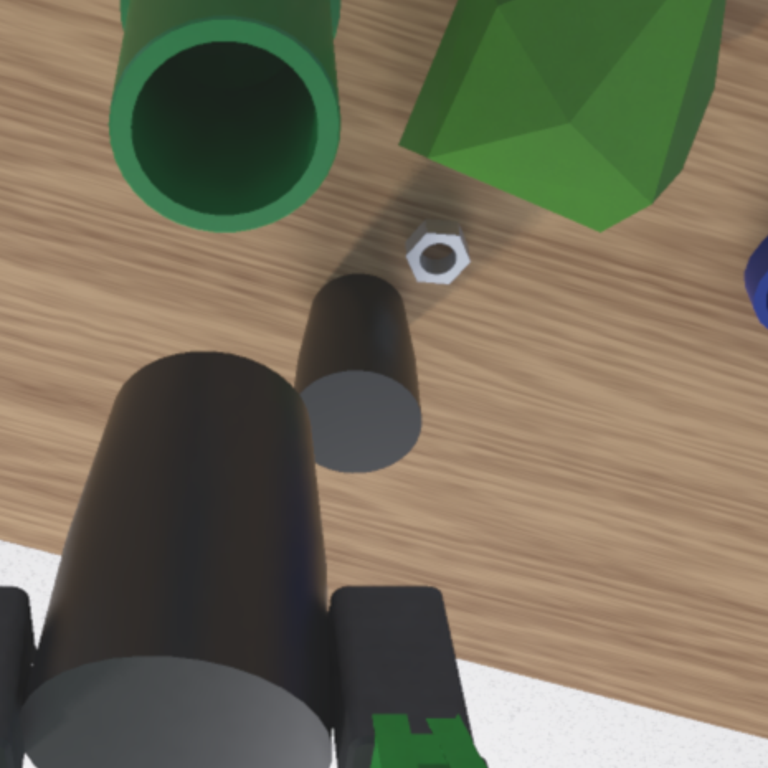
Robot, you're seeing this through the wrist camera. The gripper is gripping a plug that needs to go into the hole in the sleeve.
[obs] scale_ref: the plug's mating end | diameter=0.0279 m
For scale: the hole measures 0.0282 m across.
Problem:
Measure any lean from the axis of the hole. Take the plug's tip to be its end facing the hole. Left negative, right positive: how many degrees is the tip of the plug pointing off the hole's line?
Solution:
3°
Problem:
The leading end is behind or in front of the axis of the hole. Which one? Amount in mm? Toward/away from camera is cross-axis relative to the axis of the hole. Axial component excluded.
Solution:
4.8 mm behind
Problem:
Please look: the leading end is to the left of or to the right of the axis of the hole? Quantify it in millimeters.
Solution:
0.0 mm
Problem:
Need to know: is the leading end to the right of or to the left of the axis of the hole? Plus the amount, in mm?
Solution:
0.0 mm
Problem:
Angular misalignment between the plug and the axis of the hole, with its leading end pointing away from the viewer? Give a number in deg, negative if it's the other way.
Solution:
-2
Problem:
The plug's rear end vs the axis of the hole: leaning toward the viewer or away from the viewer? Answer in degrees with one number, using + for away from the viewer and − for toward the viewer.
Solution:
2
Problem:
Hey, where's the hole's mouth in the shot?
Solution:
(224, 133)
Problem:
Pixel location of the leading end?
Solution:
(210, 428)
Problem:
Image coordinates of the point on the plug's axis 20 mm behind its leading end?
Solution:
(195, 557)
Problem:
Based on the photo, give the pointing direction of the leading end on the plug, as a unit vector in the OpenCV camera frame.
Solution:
[0.10, -0.75, 0.66]
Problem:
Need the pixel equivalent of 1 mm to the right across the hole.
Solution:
6.6
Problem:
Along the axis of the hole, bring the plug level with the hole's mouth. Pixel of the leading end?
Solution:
(222, 161)
